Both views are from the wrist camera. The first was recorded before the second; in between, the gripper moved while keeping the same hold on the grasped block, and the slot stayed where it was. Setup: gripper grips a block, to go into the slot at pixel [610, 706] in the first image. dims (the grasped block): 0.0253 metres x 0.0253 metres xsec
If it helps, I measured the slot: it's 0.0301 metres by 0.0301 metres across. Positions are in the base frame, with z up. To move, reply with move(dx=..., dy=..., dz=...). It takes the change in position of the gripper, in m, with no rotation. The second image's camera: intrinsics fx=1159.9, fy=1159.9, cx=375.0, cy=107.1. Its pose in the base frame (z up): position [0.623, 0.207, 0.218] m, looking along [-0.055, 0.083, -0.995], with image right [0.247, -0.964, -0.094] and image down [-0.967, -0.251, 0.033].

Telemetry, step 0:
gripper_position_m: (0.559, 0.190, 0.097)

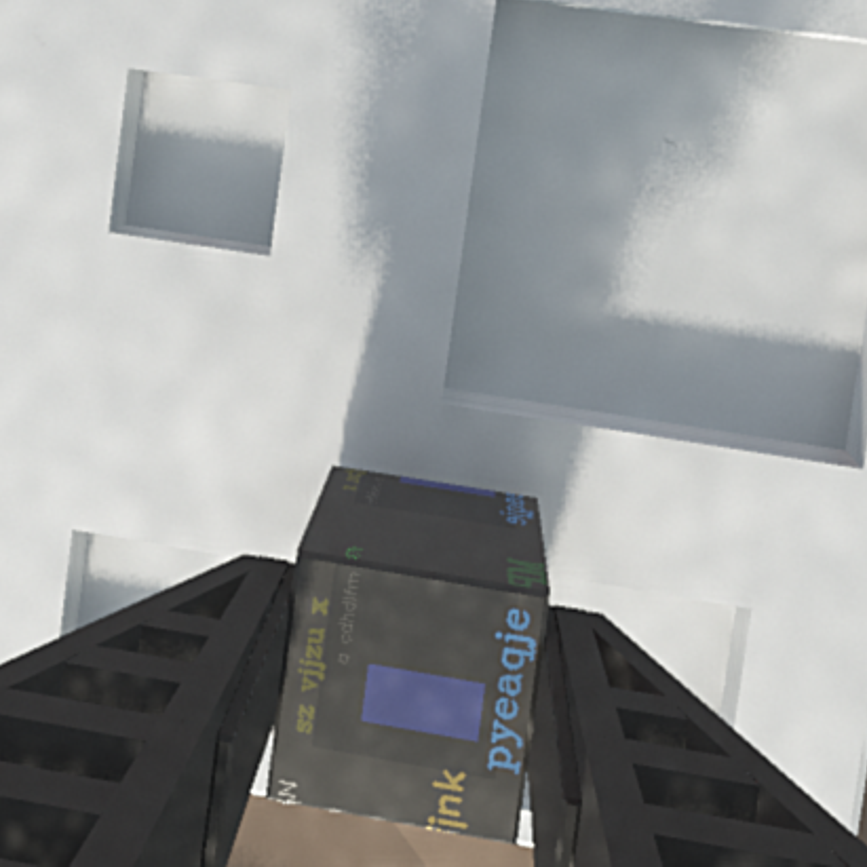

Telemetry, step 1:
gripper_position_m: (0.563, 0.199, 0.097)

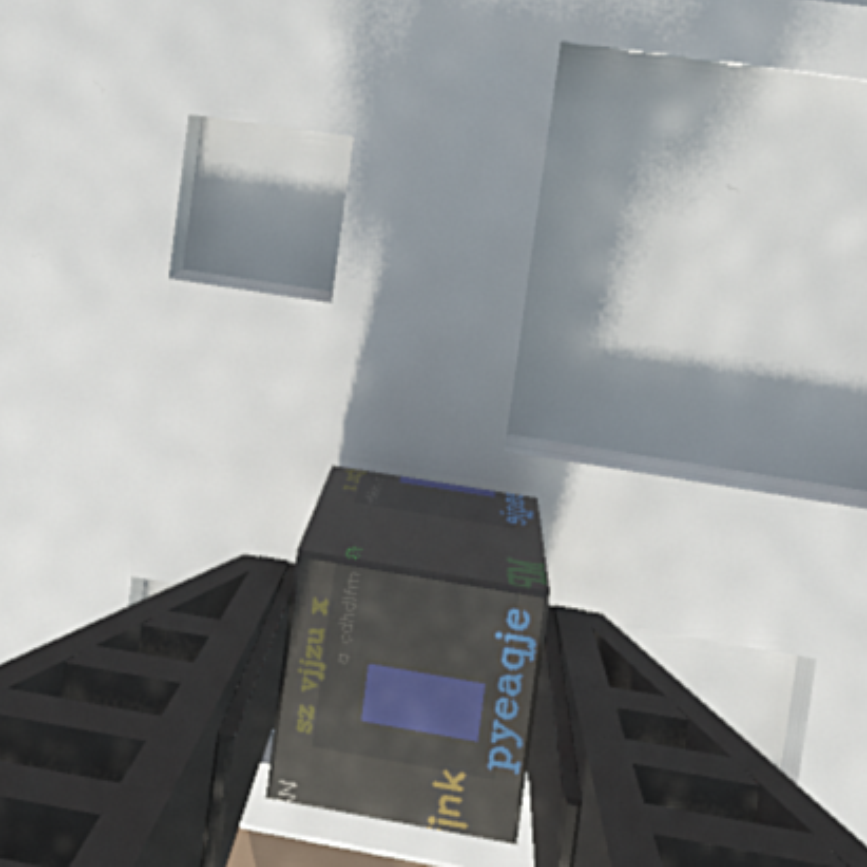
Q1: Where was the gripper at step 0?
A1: (0.559, 0.190, 0.097)

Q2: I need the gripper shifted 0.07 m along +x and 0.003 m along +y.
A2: move(dx=0.070, dy=0.003, dz=0.000)
